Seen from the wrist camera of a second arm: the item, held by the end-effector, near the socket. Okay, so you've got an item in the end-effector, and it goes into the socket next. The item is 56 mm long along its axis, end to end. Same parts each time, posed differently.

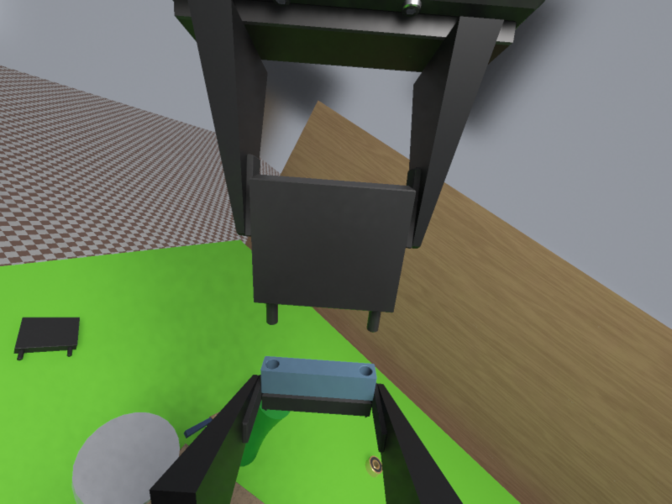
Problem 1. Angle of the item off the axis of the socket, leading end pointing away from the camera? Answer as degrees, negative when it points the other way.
0.0
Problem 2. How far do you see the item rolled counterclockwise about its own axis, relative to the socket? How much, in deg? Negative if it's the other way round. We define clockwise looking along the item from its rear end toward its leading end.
0.0
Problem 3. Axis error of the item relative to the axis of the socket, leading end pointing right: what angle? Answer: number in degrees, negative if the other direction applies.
0.0
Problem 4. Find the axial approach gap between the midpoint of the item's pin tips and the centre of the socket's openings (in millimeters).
20.9 mm

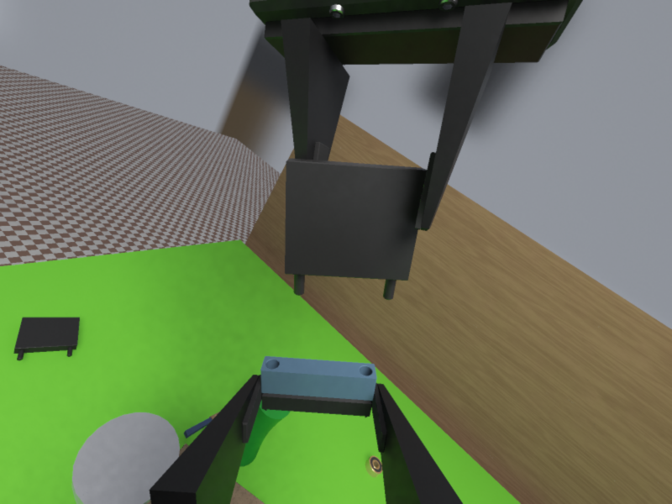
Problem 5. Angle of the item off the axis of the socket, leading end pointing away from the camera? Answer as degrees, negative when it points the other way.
0.0
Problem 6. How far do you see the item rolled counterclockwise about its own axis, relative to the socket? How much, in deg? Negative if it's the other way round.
2.4
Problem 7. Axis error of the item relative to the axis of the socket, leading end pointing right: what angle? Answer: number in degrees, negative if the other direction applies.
0.0
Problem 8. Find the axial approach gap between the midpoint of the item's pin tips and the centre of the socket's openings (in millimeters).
25.4 mm

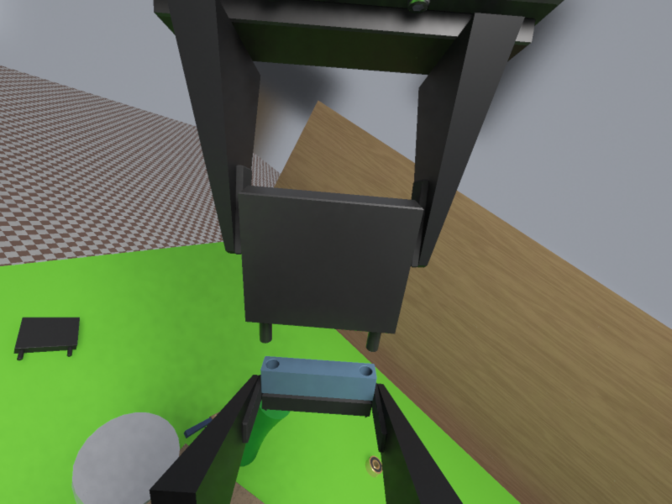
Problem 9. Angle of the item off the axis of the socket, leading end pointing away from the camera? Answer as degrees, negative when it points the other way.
2.9
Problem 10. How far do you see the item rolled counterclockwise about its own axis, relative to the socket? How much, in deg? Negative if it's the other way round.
0.0
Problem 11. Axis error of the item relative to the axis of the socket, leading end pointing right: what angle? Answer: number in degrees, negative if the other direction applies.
-0.7
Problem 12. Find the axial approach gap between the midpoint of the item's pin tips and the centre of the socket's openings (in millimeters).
18.6 mm

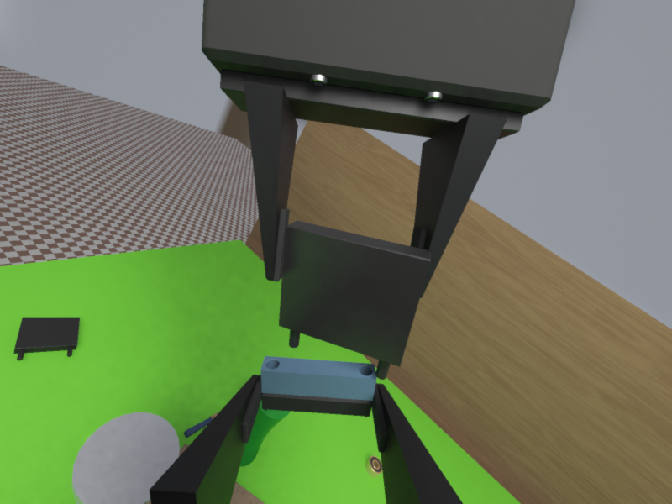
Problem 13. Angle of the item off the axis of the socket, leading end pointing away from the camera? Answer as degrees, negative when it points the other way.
0.1
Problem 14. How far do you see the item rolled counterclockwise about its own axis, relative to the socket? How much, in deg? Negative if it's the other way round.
-18.0
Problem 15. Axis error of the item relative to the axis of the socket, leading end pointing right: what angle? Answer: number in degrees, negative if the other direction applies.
-3.1
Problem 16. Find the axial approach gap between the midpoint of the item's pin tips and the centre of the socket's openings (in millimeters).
2.1 mm

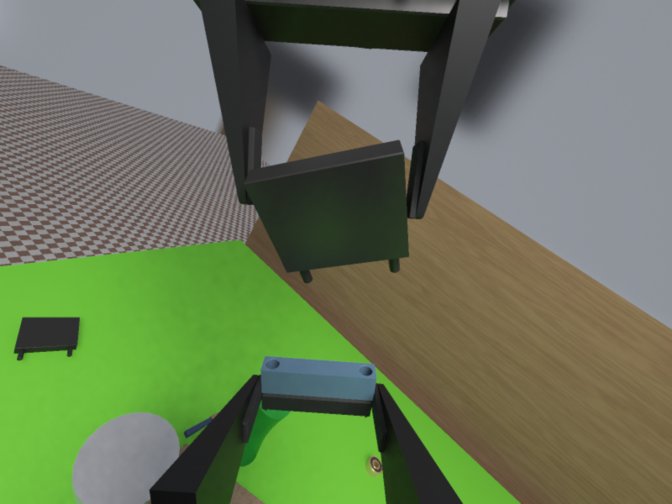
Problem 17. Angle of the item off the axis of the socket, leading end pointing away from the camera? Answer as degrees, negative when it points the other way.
23.1
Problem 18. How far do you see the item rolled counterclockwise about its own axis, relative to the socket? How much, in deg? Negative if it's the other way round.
-2.4
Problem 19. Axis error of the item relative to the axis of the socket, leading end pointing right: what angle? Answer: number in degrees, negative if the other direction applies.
14.9
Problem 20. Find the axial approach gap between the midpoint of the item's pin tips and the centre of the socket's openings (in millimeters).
32.7 mm

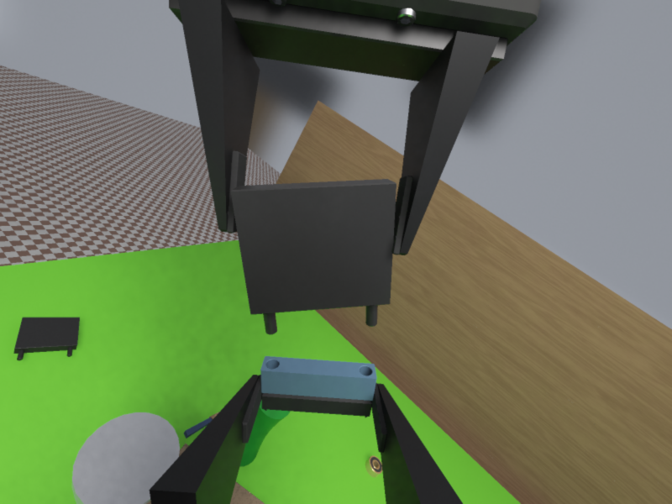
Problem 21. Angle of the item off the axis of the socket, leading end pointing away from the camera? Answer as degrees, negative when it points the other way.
-0.5
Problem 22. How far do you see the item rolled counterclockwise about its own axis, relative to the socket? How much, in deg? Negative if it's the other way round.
6.1
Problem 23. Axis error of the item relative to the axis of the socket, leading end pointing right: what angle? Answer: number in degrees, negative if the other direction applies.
6.0
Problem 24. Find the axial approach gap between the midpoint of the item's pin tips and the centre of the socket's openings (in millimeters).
20.0 mm

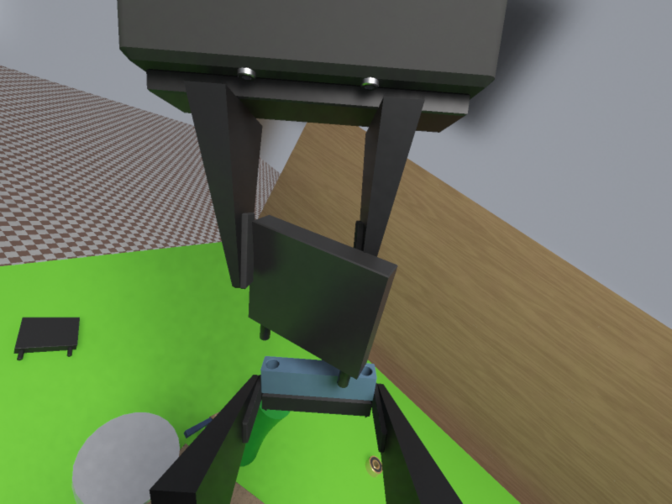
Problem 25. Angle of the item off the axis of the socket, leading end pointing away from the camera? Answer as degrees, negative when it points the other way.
5.7
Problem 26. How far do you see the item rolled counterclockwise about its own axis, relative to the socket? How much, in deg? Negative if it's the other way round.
-27.4
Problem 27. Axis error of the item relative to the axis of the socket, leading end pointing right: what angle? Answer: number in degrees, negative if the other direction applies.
-5.1
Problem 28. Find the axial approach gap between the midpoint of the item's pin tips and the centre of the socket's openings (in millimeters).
2.9 mm
